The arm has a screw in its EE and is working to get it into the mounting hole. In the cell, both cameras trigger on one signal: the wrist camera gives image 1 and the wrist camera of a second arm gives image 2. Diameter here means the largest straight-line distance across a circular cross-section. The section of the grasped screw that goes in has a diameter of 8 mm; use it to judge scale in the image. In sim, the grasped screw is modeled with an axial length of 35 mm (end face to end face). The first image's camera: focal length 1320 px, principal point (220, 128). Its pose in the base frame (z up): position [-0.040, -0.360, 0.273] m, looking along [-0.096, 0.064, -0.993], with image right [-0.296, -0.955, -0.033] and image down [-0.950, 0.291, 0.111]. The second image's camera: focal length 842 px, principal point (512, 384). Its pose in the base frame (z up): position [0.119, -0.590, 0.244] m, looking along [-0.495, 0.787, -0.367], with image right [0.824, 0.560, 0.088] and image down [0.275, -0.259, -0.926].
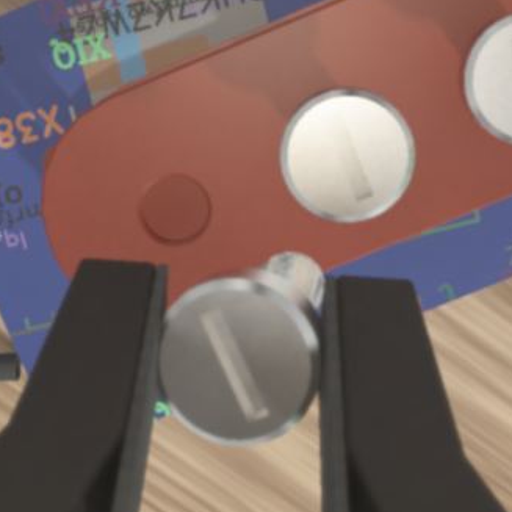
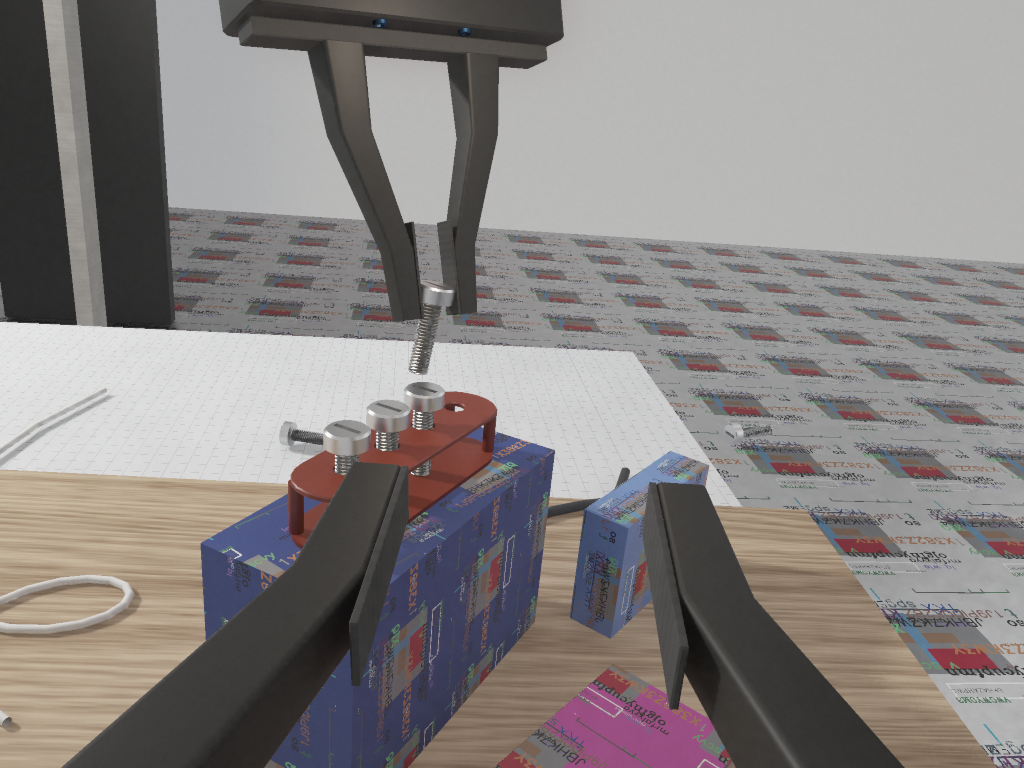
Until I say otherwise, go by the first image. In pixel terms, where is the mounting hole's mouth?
(174, 210)
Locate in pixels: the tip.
(291, 285)
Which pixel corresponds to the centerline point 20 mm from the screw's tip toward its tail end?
(262, 326)
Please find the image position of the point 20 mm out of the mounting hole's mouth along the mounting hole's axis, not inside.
(162, 241)
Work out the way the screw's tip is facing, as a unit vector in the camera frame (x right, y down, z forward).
[0.20, -0.09, 0.98]
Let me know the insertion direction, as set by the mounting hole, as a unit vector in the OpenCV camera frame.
[0.03, -0.11, 0.99]
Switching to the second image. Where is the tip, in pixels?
(417, 371)
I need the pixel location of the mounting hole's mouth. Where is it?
(454, 406)
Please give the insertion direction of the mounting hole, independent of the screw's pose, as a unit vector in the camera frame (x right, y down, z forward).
[-0.09, 0.93, 0.37]
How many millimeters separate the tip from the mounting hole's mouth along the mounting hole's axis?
15.1 mm
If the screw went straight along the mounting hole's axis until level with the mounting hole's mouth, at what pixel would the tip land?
(415, 407)
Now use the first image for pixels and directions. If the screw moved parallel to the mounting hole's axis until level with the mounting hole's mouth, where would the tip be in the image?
(288, 257)
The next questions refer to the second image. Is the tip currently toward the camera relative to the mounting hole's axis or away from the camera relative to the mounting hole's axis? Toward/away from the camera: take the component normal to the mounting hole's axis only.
Toward
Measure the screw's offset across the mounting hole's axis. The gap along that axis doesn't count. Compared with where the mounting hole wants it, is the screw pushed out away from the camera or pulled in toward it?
Pulled in
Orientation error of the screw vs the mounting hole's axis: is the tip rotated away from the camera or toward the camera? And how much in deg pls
Toward, 4°
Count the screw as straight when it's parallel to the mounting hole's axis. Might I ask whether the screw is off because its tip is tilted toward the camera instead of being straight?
Yes
